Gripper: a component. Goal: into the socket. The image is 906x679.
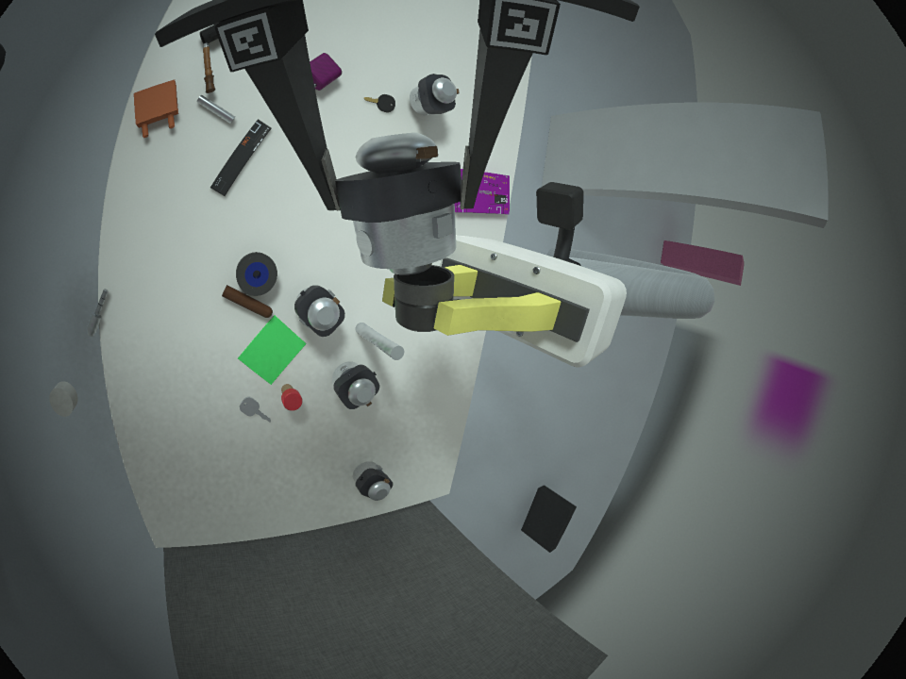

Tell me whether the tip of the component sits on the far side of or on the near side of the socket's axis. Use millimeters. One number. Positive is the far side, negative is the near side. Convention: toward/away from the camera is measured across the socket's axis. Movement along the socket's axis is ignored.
2

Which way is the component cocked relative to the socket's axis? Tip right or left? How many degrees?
6° right

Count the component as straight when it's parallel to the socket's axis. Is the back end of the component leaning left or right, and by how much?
Left, 6°

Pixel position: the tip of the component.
(410, 266)

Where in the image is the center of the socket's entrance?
(424, 274)

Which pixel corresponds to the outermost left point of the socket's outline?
(398, 275)

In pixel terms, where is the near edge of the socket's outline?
(424, 284)

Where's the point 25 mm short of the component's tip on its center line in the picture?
(403, 215)

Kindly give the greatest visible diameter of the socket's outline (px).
51

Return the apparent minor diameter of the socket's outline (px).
19

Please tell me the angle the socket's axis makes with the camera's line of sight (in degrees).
68

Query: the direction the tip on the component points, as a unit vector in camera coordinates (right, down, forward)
[0.09, 0.83, 0.54]

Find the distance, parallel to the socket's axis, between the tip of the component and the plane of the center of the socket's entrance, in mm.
4 mm

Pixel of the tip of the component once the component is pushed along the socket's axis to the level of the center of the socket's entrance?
(410, 273)
